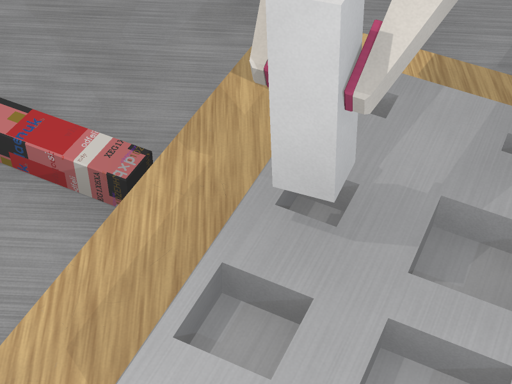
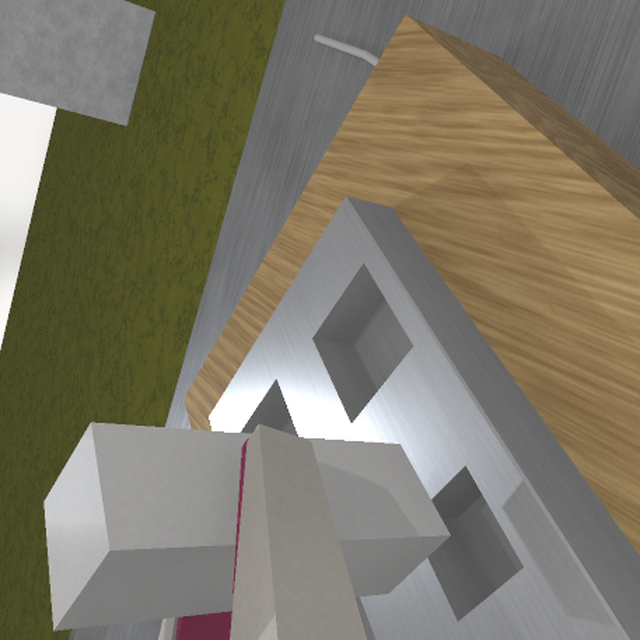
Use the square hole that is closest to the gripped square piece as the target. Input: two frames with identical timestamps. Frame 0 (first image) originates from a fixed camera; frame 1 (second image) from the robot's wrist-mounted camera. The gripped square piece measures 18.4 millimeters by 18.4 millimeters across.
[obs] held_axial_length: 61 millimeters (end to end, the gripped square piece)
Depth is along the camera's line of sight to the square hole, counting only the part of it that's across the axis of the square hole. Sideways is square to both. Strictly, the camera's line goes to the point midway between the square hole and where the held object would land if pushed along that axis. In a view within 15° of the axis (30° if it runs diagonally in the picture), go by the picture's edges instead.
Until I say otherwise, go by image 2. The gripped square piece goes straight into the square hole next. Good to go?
Not yet. Swing the gripped square piece's back end 5 deg farther from the camera, pivoting on its leading end. Move the gripped square piece 5.1 mm down in the image and 2.5 mm closer to the camera. Then guide it straight in.
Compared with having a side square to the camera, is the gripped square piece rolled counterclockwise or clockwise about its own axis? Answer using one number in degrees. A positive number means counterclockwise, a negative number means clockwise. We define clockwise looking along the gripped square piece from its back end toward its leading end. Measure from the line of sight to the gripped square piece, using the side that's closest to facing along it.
32
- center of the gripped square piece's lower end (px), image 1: (314, 174)
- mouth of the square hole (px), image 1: (317, 194)
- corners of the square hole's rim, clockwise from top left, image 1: (300, 164), (359, 184), (336, 226), (274, 204)
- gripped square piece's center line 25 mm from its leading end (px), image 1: (315, 103)
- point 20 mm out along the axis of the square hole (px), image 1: (324, 145)
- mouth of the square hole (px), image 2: (461, 542)
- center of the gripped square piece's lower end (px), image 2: (394, 517)
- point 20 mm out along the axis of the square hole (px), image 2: (380, 550)
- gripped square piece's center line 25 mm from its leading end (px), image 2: (286, 519)
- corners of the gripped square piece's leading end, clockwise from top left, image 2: (400, 444), (450, 535), (388, 593), (347, 501)
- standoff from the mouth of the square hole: 13.5 mm
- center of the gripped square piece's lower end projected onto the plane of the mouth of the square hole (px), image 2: (447, 513)
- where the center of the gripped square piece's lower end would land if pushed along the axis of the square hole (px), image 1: (310, 206)
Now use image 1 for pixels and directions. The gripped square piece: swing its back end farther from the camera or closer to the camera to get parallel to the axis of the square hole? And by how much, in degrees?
2 deg closer
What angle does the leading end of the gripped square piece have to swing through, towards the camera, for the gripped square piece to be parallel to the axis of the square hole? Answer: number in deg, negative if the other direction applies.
-2
